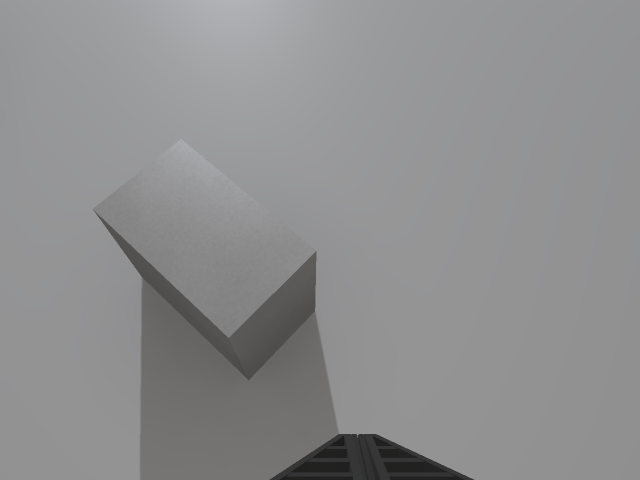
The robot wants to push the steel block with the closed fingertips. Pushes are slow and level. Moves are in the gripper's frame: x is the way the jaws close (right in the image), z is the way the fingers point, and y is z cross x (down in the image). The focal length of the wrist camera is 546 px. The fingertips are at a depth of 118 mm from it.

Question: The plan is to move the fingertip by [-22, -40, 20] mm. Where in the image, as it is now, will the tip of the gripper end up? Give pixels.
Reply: [263, 267]

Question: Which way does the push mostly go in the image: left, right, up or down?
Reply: up

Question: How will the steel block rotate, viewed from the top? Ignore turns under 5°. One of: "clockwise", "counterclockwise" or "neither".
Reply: counterclockwise

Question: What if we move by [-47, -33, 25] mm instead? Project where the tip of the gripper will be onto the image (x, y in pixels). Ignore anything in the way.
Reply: [168, 292]

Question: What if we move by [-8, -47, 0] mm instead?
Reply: [320, 243]

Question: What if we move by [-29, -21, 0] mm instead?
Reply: [222, 363]
